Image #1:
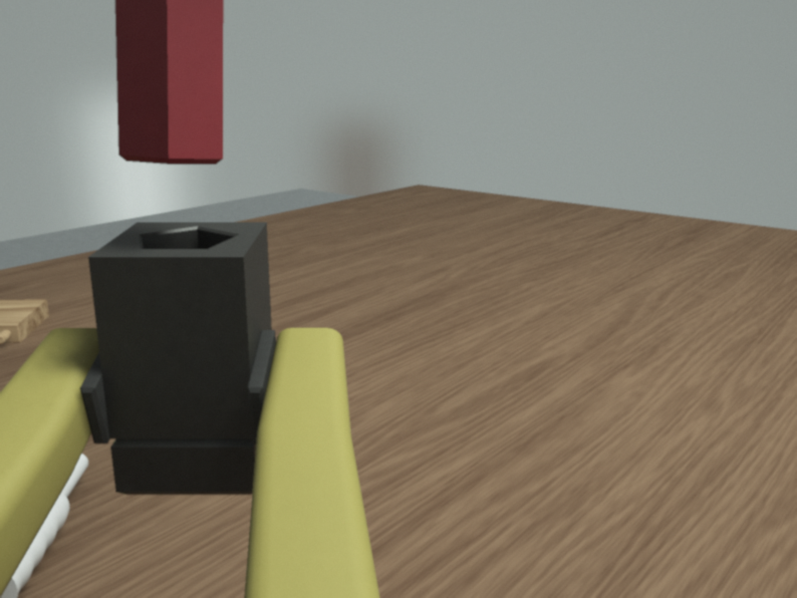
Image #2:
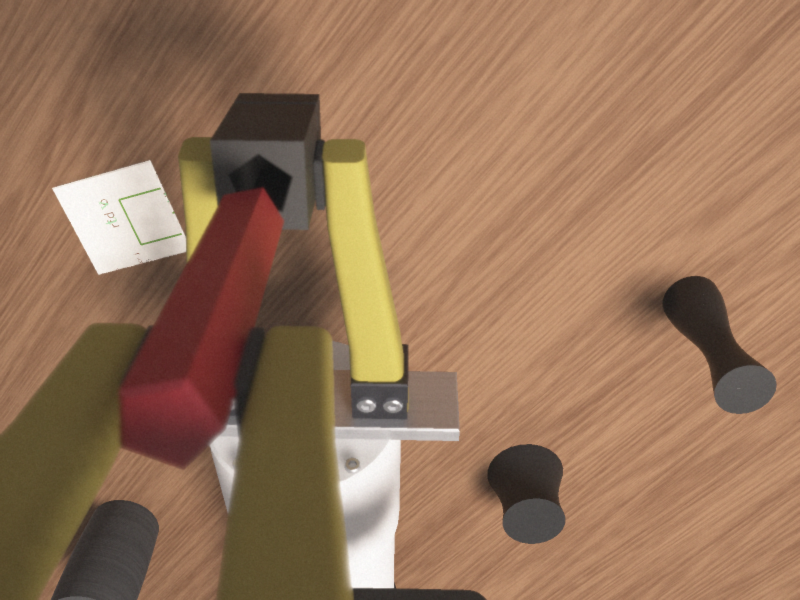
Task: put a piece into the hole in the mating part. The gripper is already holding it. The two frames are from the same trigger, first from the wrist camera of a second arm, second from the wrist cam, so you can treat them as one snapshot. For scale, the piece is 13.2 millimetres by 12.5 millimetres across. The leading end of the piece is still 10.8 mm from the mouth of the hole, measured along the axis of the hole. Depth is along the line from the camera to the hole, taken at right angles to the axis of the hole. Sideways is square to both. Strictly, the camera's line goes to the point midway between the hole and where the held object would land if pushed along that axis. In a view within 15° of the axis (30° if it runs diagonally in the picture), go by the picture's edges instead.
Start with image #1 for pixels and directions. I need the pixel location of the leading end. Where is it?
(172, 162)
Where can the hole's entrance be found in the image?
(185, 238)
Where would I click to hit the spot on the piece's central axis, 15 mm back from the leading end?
(171, 44)
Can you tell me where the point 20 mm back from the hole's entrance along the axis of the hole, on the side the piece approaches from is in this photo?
(173, 90)
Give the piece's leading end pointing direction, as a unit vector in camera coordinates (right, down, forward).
[-0.05, 0.98, 0.20]
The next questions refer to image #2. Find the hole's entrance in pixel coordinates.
(260, 186)
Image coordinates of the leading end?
(250, 215)
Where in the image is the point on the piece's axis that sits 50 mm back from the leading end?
(206, 326)
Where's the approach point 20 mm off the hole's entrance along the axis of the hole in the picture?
(244, 226)
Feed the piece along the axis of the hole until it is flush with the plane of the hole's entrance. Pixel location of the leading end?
(259, 194)
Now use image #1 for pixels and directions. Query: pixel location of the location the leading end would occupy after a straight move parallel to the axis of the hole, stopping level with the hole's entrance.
(178, 241)
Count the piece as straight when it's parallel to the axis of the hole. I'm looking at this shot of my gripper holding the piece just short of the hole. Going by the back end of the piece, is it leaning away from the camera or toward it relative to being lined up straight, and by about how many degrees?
Away from the camera, 5°
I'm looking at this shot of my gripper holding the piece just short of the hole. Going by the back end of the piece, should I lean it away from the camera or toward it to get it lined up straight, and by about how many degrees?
Toward the camera, 5°
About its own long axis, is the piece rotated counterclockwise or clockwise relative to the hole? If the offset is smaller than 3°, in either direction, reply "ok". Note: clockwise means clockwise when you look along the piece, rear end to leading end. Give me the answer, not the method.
clockwise
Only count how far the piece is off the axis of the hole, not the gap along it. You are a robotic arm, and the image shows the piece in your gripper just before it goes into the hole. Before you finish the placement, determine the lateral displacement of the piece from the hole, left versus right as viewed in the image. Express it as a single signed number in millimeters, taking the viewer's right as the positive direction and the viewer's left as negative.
-1 mm
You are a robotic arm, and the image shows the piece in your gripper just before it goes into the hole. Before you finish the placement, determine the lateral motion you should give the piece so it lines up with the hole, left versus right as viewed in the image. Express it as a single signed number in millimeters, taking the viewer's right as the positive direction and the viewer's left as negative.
+1 mm
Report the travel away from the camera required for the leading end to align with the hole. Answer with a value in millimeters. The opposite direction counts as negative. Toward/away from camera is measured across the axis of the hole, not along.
+2
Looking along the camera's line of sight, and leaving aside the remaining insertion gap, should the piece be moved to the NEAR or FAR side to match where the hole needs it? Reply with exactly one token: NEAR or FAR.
FAR
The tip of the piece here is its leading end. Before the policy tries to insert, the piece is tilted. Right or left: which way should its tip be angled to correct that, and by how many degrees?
Right, 4 degrees
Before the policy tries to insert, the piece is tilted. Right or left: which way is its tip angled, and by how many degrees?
Left, 4 degrees
